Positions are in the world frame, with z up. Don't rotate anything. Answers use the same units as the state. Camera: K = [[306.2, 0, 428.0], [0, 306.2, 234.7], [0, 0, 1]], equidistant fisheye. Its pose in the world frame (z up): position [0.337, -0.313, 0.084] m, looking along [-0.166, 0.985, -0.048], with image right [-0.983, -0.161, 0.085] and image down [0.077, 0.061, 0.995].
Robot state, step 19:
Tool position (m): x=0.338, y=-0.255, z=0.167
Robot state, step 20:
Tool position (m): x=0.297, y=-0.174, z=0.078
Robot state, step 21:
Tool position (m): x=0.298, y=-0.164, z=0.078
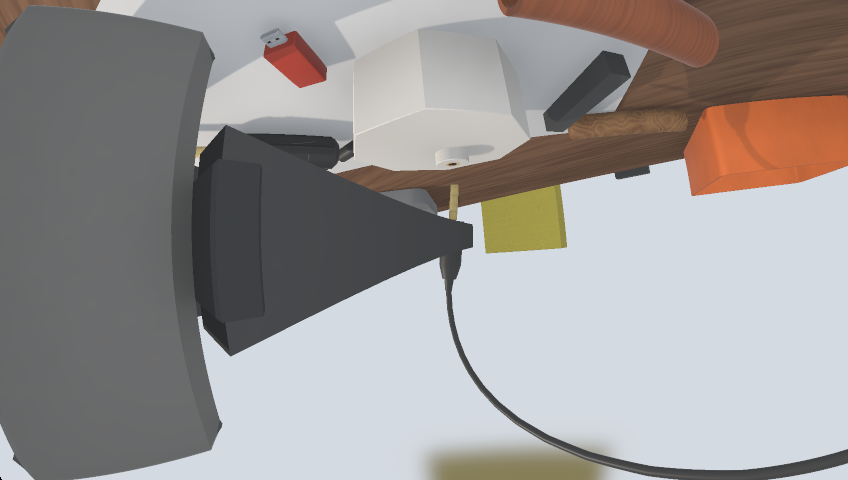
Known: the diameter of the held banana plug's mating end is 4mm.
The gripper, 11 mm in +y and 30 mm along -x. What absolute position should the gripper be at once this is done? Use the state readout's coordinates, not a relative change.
x=0.268, y=-0.153, z=0.078
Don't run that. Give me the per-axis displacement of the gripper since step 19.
x=-0.040, y=0.091, z=-0.089
